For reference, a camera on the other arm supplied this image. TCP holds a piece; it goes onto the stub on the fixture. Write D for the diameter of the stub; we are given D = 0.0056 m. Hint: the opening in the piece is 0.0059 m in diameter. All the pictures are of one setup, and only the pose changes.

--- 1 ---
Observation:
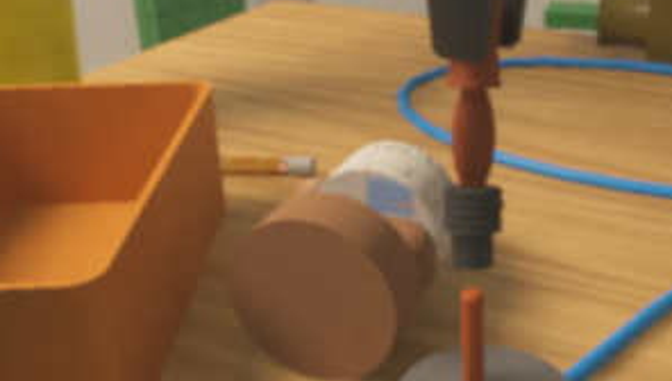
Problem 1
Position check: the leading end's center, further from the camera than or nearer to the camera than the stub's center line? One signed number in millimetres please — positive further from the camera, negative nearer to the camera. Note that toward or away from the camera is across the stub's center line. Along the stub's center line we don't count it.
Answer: -8

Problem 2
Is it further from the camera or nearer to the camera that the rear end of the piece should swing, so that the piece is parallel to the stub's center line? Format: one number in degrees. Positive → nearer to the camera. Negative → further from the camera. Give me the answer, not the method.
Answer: 17

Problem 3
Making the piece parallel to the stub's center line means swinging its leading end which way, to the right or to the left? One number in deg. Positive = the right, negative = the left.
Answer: 1

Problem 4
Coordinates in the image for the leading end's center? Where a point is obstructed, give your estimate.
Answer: (472, 265)

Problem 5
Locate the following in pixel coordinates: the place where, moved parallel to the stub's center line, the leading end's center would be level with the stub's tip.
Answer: (473, 308)

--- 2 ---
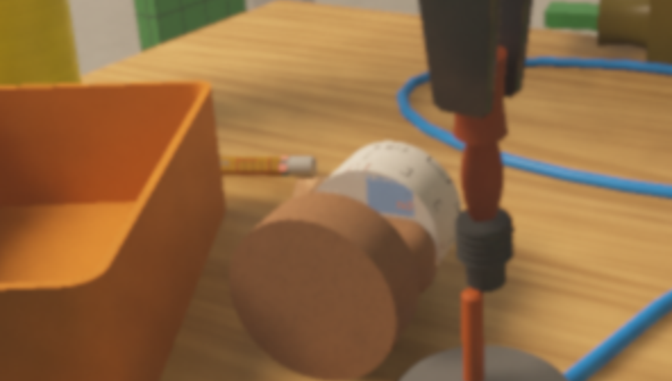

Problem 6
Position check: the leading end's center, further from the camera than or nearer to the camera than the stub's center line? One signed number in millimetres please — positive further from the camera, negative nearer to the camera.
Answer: 4

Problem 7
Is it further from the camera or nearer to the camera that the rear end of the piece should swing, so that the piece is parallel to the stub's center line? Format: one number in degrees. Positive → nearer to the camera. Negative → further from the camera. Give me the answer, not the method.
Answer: -5

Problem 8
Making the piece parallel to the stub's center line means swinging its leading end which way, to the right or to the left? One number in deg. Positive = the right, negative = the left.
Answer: -1

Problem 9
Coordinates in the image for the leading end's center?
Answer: (486, 281)

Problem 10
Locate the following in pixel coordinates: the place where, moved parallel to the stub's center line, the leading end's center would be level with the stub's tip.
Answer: (486, 283)

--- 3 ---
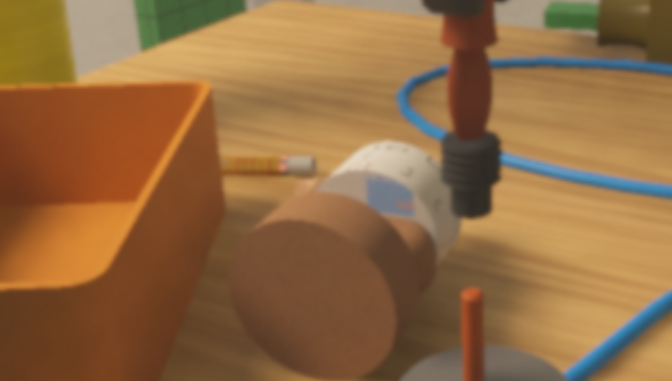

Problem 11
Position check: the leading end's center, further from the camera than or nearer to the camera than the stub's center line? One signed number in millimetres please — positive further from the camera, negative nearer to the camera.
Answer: 0

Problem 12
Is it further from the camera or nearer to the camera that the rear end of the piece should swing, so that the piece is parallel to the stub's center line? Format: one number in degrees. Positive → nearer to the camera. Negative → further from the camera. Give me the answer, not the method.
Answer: 0

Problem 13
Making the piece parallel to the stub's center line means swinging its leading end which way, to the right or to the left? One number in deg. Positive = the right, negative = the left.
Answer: 0

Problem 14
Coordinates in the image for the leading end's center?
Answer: (471, 210)

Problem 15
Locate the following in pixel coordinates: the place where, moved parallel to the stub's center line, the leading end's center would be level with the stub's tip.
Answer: (472, 291)
